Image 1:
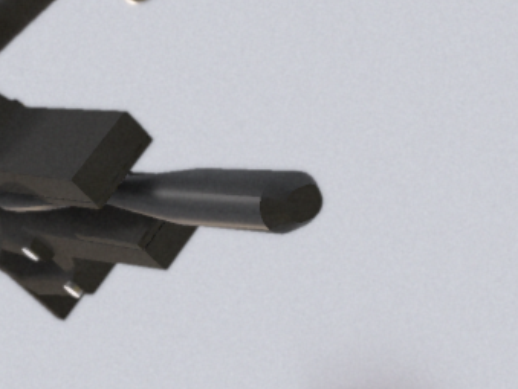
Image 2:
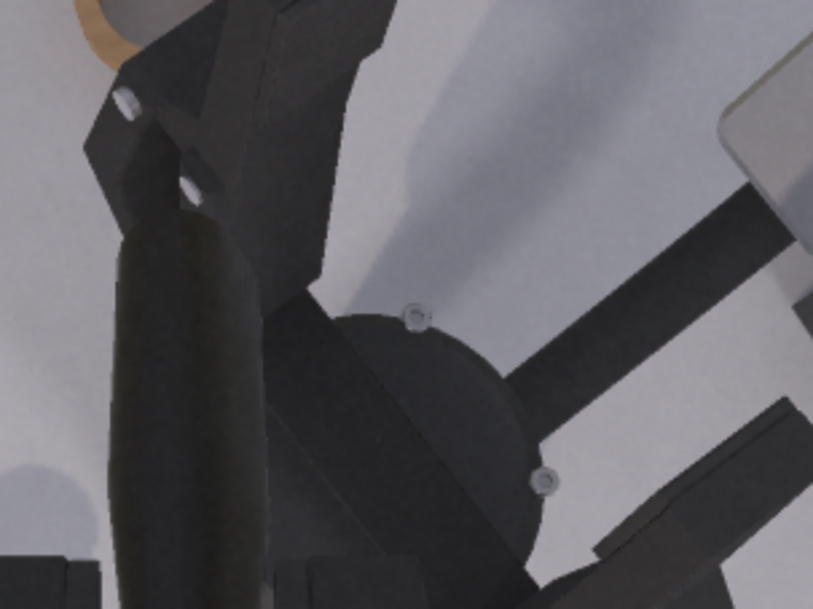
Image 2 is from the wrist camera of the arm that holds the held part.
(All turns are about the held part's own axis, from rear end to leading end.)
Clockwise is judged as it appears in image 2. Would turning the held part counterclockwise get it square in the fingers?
no
